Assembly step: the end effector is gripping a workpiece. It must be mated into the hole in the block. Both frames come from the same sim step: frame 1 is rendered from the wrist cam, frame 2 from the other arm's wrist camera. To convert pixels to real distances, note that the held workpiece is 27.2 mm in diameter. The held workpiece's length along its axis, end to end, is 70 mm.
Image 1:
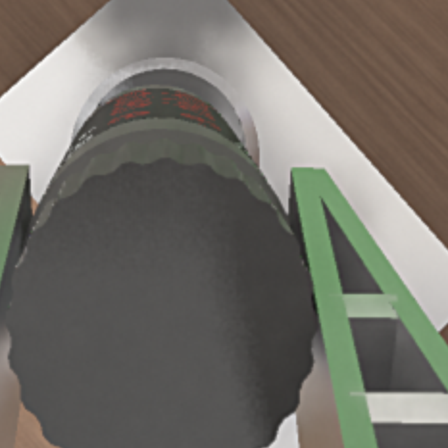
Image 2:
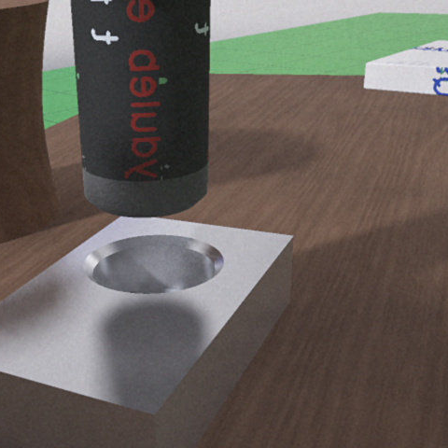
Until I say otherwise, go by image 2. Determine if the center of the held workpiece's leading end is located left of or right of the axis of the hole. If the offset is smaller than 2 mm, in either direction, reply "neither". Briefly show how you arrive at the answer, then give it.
Leading end at [145, 198], hole at [153, 261]
Gap along the axis ≈ 15.1 mm
Pushed straight in, it lands at [148, 260]
Its miss has a component of 4.1 px left
Scale that way ≈ 4.34 px/mm
Offset = 4.1 / 4.34 = 0.9 mm
Answer: neither
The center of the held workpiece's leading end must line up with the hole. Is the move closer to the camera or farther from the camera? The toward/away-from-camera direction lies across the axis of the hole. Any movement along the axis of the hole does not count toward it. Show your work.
Leading end at [145, 198], hole at [153, 261]
Gap along the axis ≈ 15.1 mm
Pushed straight in, it lands at [148, 260]
Its miss has a component of 1.8 px farther from the camera
Scale that way ≈ 1.8 px/mm
Offset = 1.8 / 1.8 = 1.0 mm
Answer: Closer
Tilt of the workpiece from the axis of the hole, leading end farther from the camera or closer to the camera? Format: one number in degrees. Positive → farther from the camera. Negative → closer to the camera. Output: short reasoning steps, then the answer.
Leading end at [145, 198]
30 mm back along its center line: [141, 58]
If it were straight, that would be at [139, 58]
The difference has a component of 0.5 px closer to the camera
At about 0.71 px/mm, that's 0.5 / 0.71 = 0.7 mm
Its back end leans asin(0.7 / 30) = 1° that way, so its leading end points farther from the camera
Answer: +1
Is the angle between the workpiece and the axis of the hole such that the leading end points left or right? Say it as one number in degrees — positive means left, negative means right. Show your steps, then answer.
Leading end at [145, 198]
30 mm back along its center line: [141, 58]
If it were straight, that would be at [139, 58]
The difference has a component of 2.8 px right
At about 4.94 px/mm, that's 2.8 / 4.94 = 0.6 mm
Its back end leans asin(0.6 / 30) = 1° that way, so its leading end points left
Answer: +1
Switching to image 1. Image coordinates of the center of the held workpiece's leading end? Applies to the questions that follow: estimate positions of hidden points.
[155, 174]
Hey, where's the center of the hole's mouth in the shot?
[164, 154]
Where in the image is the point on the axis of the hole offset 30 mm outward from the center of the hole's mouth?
[162, 190]
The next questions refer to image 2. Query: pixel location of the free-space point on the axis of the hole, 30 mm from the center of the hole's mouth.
[147, 132]
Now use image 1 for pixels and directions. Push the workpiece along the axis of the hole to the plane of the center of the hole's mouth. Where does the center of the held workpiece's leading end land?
[157, 158]
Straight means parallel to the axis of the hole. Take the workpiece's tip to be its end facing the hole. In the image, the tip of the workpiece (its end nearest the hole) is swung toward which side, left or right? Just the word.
left
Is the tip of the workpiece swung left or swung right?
It's swung left.
